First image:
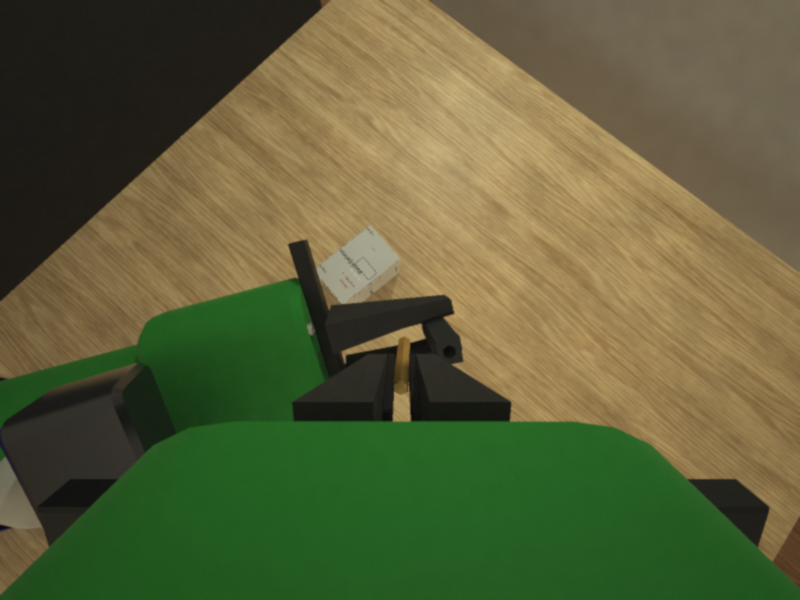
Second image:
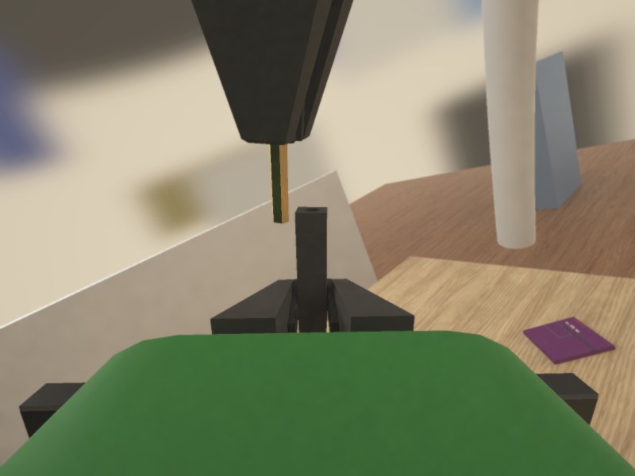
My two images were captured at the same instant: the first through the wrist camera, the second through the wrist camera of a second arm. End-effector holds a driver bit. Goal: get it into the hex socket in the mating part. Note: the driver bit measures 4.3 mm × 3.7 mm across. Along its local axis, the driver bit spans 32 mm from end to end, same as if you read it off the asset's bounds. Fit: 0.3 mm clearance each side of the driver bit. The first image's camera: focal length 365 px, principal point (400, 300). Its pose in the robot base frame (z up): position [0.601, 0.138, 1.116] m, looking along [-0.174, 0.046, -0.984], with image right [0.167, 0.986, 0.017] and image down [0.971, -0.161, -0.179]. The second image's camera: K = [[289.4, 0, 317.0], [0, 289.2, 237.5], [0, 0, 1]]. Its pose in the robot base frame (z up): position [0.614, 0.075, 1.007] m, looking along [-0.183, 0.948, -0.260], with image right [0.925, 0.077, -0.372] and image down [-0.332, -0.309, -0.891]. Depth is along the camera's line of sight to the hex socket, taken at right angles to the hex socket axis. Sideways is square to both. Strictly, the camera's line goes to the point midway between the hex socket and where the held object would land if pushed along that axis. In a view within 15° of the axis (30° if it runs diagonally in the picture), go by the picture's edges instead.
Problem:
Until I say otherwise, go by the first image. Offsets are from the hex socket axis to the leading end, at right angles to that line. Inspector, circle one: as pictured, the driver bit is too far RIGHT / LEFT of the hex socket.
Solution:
Left
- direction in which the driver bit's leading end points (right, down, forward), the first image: [0.04, -0.24, 0.97]
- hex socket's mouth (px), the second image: (311, 209)
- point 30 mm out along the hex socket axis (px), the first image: (474, 390)
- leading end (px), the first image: (404, 341)
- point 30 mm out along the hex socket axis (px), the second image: (310, 96)
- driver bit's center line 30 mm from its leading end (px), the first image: (400, 384)
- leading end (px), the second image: (280, 221)

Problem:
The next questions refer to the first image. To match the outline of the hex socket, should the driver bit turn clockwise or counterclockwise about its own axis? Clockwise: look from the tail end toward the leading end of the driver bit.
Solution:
counterclockwise

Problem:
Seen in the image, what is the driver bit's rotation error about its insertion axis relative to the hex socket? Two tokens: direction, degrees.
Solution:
clockwise 12
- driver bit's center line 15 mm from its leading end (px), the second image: (278, 158)

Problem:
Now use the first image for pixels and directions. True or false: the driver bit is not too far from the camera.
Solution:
True
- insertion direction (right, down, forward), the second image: [0.01, 0.95, 0.31]
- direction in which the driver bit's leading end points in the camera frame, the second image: [-0.02, 0.90, 0.43]
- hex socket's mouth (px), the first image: (449, 352)

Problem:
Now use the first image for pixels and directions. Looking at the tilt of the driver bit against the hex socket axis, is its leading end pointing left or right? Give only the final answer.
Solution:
right
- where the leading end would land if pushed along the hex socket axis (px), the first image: (404, 341)
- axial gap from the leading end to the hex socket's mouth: 0.3 mm
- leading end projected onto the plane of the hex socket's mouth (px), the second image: (280, 222)
